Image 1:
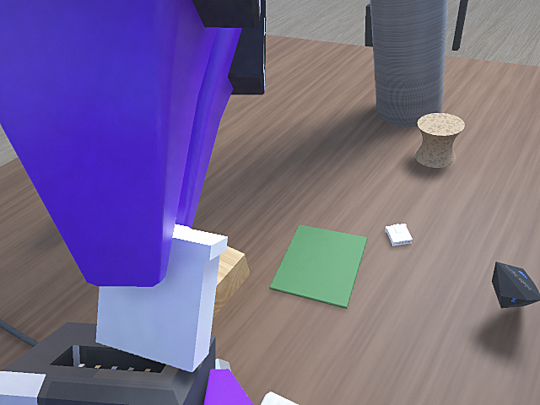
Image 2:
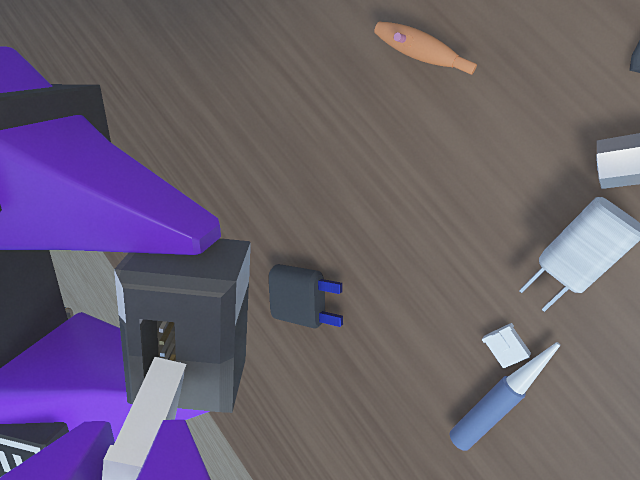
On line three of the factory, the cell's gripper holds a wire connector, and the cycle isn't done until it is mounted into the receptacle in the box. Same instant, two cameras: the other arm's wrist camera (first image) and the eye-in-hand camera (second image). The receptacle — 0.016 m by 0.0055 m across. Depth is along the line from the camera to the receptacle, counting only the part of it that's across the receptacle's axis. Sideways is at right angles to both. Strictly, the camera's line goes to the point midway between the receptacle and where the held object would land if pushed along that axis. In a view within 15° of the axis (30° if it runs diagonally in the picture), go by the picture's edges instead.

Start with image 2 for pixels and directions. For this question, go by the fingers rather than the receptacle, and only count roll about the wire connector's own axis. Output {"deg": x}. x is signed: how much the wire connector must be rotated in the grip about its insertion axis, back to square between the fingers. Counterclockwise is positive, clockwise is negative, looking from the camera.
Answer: {"deg": 15.8}
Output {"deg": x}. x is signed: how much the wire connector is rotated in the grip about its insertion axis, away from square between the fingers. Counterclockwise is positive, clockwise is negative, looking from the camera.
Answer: {"deg": -15.8}
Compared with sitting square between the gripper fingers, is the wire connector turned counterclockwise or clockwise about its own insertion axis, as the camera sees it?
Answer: Clockwise
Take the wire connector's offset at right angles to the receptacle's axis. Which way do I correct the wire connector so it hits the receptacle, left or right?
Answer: left
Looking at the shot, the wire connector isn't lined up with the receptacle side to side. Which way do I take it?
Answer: Left
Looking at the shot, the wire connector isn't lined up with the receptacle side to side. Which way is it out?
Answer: Right
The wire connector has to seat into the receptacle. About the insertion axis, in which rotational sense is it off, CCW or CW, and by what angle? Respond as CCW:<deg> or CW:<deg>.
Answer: CW:10.9
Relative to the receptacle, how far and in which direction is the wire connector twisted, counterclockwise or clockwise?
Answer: It's twisted 10.9° clockwise.
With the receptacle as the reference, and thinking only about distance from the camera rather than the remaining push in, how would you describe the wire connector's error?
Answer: Further from the camera than the target
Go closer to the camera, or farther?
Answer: Closer.
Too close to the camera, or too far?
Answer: Too far.
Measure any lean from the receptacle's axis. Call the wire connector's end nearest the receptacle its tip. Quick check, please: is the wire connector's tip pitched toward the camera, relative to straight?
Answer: Yes
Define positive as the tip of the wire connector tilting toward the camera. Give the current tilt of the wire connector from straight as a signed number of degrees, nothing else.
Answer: 6.3
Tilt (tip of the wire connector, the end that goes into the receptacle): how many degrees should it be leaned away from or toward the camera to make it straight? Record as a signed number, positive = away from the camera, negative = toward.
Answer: 6.3°
